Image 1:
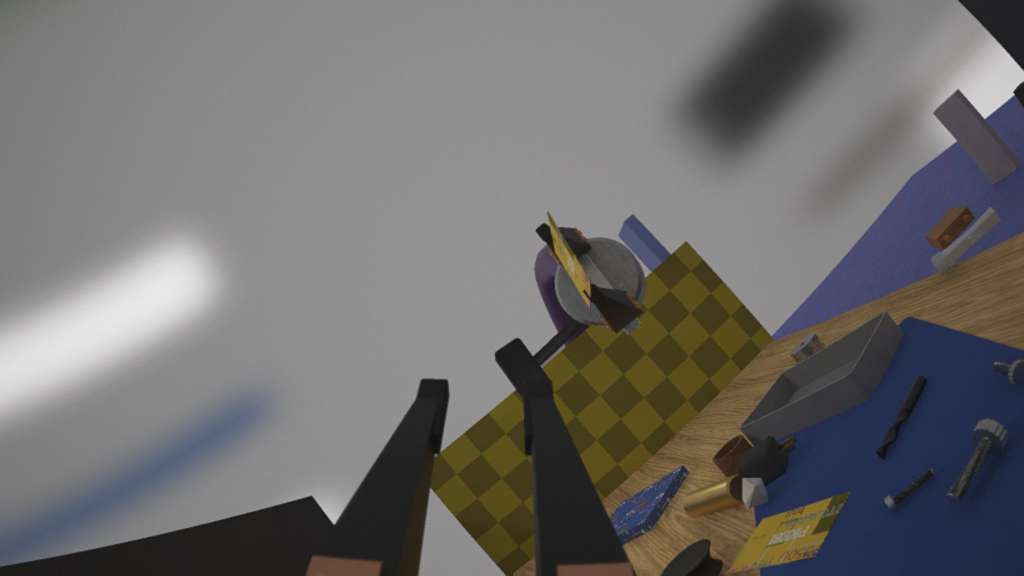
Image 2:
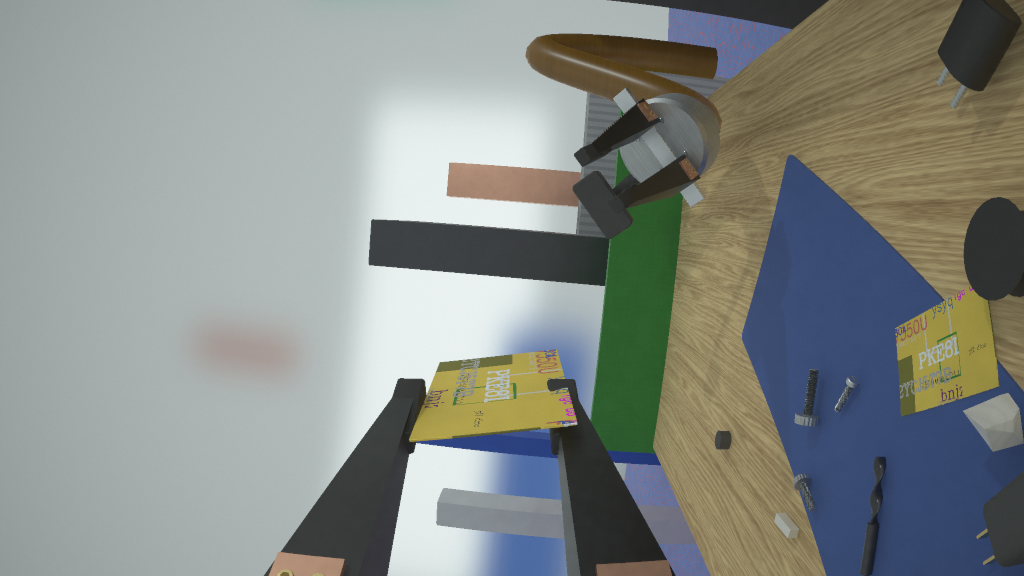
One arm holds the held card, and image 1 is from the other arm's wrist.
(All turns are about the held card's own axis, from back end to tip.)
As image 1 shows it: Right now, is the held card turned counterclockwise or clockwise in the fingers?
clockwise
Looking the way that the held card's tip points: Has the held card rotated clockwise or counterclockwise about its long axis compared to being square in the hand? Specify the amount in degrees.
counterclockwise, 7°
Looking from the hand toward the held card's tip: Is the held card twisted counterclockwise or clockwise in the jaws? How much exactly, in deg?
counterclockwise, 7°
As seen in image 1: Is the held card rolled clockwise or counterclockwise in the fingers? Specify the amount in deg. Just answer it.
clockwise, 7°
